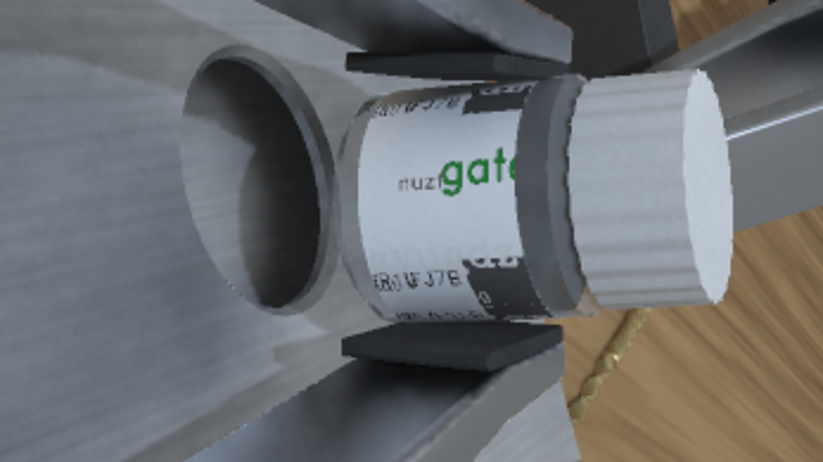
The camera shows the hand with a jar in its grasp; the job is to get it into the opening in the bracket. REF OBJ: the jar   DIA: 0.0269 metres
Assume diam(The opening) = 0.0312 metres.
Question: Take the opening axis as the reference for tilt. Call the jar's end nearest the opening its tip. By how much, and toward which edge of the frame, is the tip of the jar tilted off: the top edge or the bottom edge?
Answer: 9° toward the top edge

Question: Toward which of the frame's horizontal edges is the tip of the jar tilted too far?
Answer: Toward the top edge

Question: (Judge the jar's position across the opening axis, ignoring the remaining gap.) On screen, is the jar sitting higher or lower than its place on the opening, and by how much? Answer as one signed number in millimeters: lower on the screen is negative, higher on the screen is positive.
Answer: -6.7 mm

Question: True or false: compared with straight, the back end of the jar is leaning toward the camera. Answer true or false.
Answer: false

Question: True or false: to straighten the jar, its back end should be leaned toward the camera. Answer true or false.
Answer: true

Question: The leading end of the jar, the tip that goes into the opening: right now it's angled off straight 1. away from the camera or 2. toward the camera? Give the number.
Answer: 2
